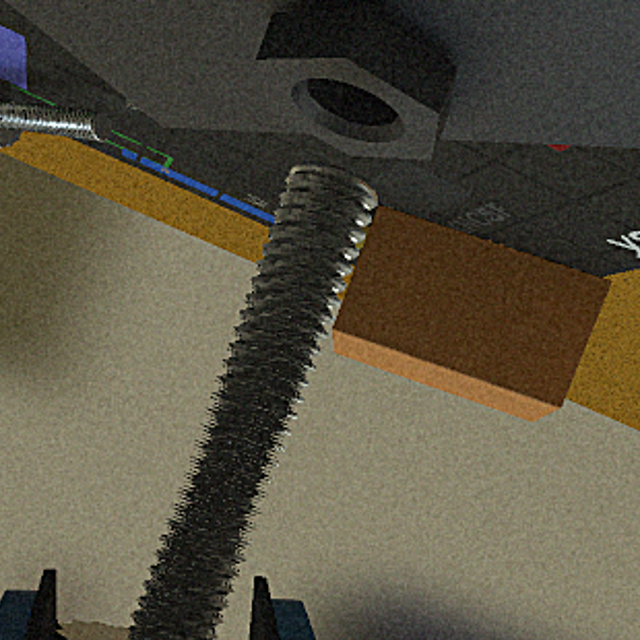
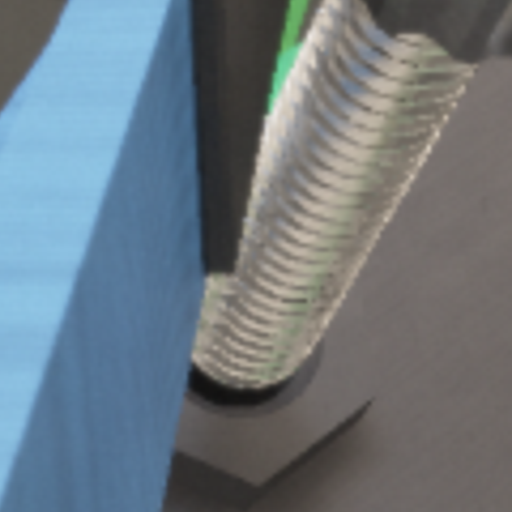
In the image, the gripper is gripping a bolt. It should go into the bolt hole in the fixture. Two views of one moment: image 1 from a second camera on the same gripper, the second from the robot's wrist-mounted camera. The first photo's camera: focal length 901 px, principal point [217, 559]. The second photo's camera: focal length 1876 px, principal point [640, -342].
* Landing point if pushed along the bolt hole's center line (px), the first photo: [363, 105]
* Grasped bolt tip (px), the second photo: [247, 323]
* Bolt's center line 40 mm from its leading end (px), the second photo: [377, 77]
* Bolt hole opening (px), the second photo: [241, 333]

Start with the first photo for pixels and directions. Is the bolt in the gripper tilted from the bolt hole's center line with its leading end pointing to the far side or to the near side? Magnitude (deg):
0°
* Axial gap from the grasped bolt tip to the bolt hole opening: 10 mm
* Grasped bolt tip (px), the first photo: [335, 182]
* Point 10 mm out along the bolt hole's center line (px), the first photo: [319, 187]

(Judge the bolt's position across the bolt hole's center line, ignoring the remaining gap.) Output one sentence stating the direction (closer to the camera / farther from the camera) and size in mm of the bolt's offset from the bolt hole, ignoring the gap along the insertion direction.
The bolt is 4 mm closer to the camera.

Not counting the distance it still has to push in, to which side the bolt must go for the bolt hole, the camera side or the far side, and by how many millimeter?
To the far side, 4 mm.
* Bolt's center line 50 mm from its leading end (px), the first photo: [199, 556]
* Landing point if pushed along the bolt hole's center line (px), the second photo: [220, 372]
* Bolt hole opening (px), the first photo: [347, 112]
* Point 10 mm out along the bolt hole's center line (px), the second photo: [268, 283]
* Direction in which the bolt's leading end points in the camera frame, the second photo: [-0.37, 0.67, 0.64]

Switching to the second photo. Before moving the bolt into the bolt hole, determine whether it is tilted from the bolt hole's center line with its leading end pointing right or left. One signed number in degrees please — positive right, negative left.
0
